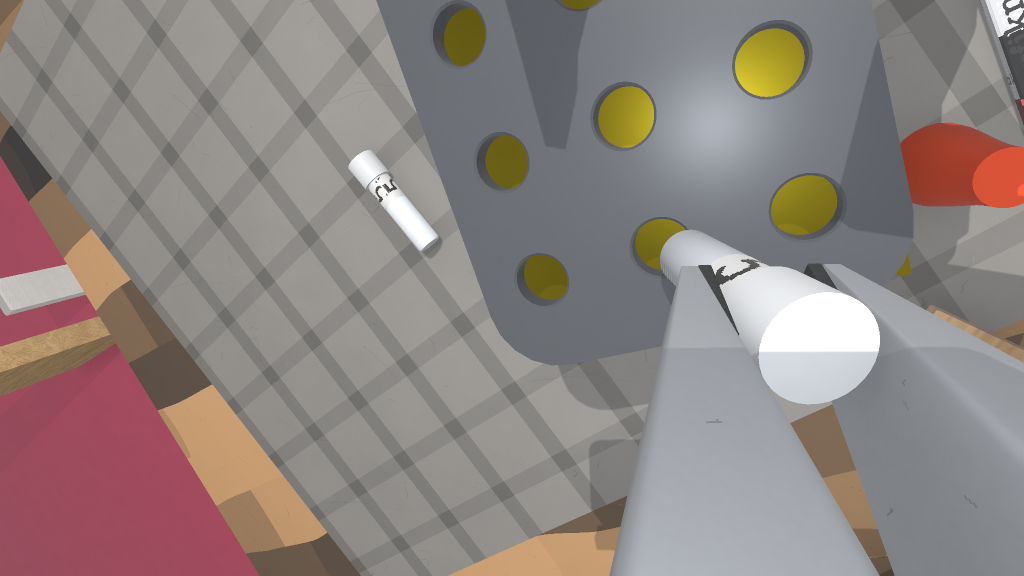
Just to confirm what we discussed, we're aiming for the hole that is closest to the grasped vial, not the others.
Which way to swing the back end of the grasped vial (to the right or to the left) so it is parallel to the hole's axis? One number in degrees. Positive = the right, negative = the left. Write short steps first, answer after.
Tip at (686, 256)
50 mm back along its center line: (815, 347)
If it were straight, that would be at (667, 346)
The difference has a component of 148.9 px to the right
At about 9.16 px/mm, that's 148.9 / 9.16 = 16.3 mm
Its back end leans asin(16.3 / 50) = 19° that way, so its tip points to the left
So: -19
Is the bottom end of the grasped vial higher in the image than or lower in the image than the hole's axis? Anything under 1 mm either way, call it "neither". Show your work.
Tip at (686, 256), hole at (661, 248)
Gap along the axis ≈ 8.4 mm
Pushed straight in, it lands at (688, 248)
Its miss has a component of 1.8 px toward the top of the picture
Scale that way ≈ 4.5 px/mm
Offset = 1.8 / 4.5 = 0.4 mm
So: neither
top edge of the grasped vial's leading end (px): (688, 231)
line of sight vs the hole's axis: 13°
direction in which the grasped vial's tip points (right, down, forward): [0.00, -0.28, 0.96]
